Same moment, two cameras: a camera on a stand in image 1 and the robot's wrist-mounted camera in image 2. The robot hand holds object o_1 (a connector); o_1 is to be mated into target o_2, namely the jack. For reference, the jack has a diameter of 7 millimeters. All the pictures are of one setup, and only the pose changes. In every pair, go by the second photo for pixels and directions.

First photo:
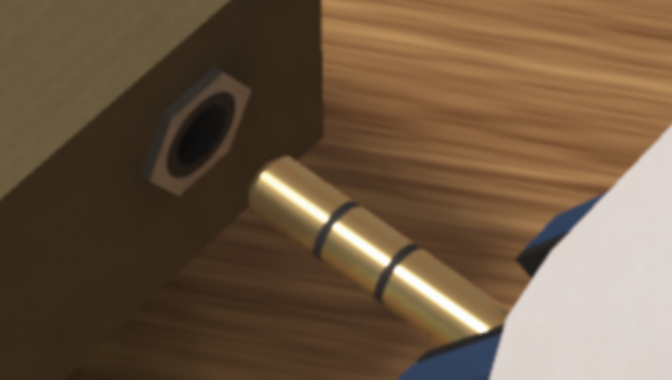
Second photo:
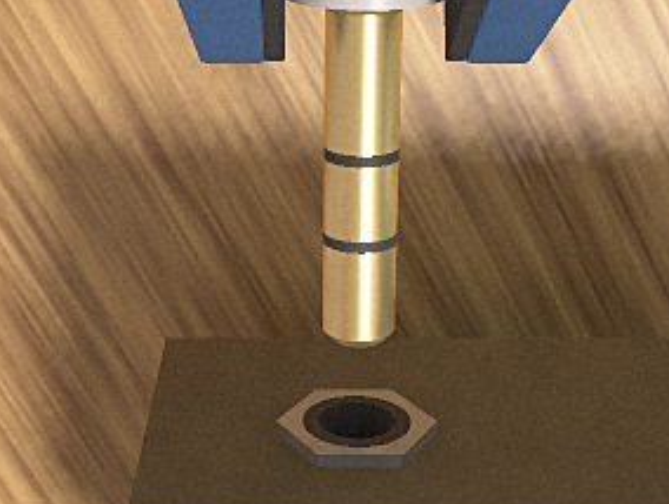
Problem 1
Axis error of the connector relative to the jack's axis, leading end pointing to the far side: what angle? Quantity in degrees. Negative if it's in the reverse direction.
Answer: 0
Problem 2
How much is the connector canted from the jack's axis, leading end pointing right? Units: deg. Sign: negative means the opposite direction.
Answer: 0
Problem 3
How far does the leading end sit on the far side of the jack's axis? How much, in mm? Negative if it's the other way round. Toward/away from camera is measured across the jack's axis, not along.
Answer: 0
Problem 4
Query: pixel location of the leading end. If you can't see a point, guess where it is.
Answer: [358, 336]
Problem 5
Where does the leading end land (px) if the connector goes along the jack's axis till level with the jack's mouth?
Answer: [356, 420]
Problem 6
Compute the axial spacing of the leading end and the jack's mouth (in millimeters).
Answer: 8

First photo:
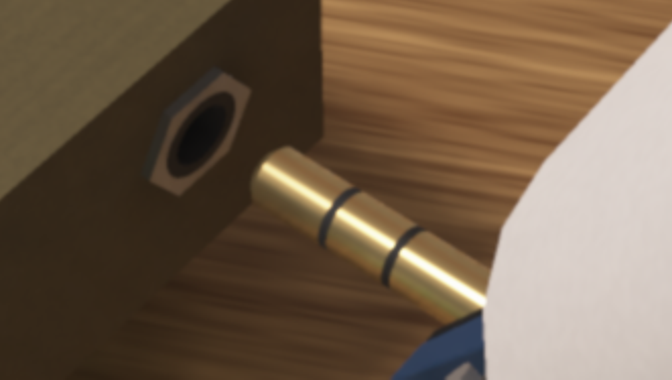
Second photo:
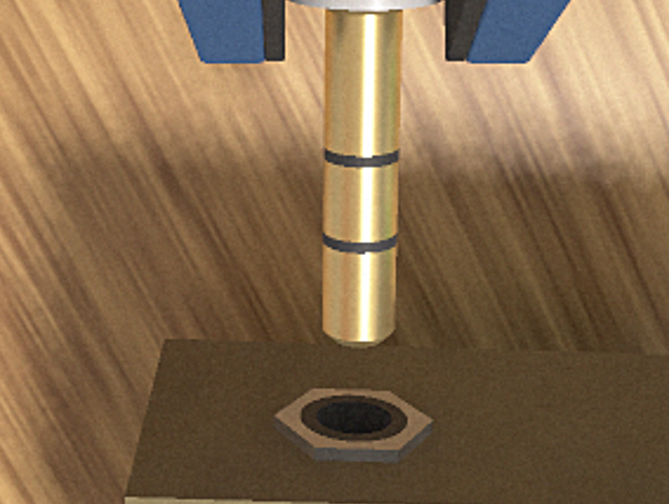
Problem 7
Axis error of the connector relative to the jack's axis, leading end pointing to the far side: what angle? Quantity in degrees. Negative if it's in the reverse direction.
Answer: +3
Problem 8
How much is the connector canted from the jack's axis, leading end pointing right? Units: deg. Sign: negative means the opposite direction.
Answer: +2
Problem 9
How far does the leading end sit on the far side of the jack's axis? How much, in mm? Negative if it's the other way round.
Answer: -1
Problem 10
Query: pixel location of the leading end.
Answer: [358, 336]
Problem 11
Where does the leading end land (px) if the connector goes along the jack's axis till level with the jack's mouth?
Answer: [353, 423]
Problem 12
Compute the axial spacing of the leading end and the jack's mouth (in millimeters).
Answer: 8

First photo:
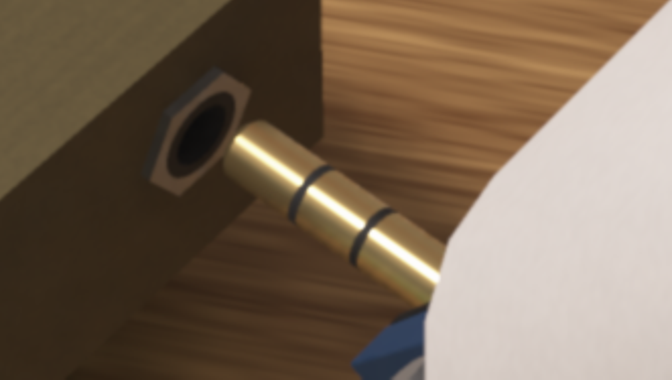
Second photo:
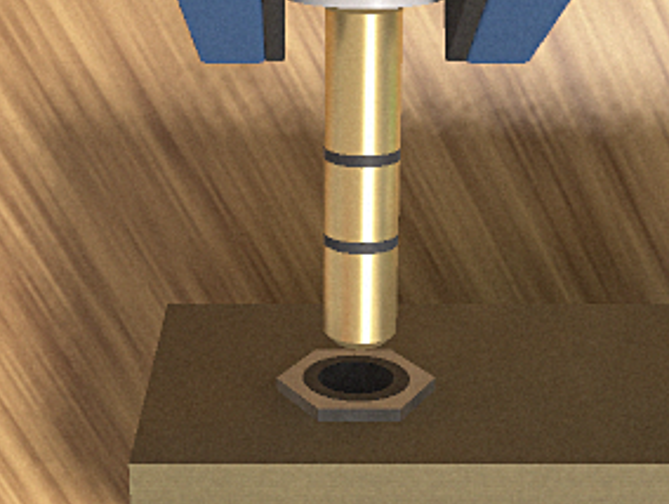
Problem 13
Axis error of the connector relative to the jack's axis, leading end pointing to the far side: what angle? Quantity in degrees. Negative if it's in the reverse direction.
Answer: 0
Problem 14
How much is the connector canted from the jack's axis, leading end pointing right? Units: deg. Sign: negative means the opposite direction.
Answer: 0
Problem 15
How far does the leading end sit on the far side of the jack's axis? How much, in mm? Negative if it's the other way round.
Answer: -3
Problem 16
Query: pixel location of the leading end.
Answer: [359, 339]
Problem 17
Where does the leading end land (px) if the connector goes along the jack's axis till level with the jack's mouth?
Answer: [358, 392]
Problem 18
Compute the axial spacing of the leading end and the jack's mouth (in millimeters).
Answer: 5

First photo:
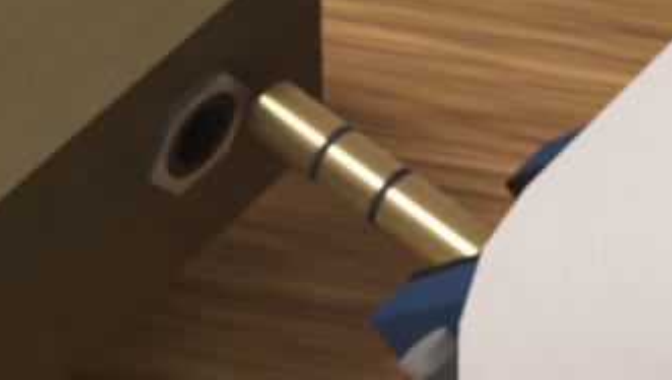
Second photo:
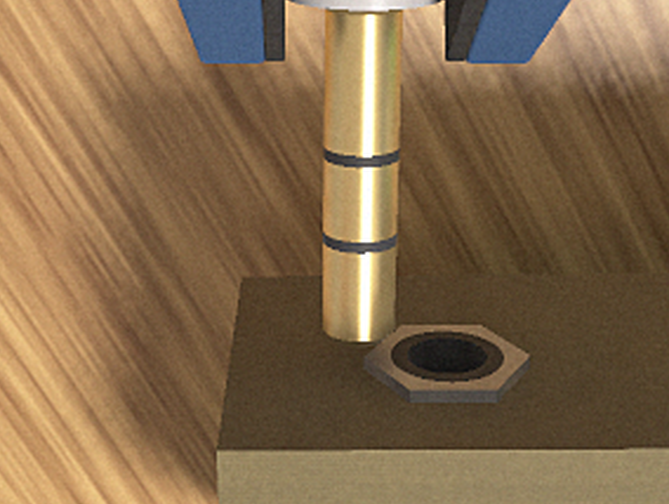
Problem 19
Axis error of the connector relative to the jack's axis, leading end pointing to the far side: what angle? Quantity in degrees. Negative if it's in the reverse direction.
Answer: -2
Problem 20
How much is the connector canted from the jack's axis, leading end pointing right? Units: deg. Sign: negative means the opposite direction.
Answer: -1
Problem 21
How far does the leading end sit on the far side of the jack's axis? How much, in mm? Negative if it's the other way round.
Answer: +1
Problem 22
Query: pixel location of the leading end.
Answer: [358, 336]
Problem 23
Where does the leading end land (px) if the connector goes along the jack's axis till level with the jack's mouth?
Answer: [358, 348]
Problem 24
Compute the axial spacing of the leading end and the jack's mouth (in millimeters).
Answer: 1
